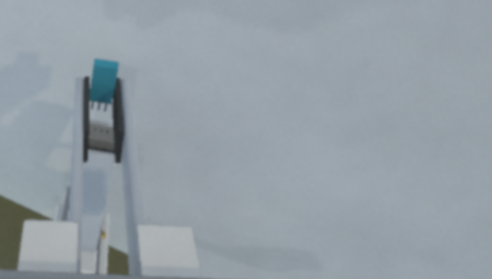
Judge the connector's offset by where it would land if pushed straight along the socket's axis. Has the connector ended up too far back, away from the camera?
No
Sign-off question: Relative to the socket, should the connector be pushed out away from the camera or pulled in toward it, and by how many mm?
Out away from the camera, 9.8 mm
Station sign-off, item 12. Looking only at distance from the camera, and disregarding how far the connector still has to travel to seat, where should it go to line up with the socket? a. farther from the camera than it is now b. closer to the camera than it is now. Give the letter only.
a
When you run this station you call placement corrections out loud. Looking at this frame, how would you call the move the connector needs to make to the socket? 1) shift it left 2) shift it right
2
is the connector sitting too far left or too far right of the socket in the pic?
too far left
